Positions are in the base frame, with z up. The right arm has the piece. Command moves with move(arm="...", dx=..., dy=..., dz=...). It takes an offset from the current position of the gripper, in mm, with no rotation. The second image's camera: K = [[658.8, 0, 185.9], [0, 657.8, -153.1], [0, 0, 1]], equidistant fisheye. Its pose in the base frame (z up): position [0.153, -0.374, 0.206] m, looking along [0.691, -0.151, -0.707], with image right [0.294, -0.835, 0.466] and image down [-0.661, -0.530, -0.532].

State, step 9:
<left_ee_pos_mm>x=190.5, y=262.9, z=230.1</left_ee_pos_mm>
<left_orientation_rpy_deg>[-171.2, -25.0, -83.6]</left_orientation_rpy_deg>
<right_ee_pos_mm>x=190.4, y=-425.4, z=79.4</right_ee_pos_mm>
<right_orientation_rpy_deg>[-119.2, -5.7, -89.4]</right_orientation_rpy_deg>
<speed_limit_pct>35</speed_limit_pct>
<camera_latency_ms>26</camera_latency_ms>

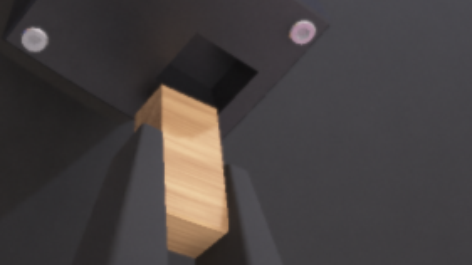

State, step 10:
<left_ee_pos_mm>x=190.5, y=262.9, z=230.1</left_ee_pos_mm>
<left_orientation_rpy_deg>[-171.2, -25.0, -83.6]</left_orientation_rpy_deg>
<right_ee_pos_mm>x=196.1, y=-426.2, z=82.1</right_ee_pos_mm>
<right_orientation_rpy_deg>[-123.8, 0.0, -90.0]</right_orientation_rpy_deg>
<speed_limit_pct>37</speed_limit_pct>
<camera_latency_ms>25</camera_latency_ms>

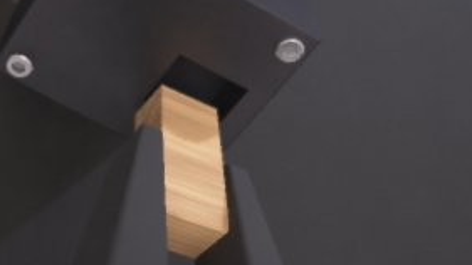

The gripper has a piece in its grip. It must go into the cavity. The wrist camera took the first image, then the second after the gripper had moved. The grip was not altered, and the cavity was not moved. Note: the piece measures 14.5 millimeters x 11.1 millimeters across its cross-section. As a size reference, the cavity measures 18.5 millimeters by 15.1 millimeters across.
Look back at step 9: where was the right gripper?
x=190.4, y=-425.4, z=79.4
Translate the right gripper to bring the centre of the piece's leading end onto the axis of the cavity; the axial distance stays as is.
move(arm="right", dx=3.1, dy=-1.8, dz=4.6)
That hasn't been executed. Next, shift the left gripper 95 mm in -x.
move(arm="left", dx=-95.0, dy=0.0, dz=0.0)
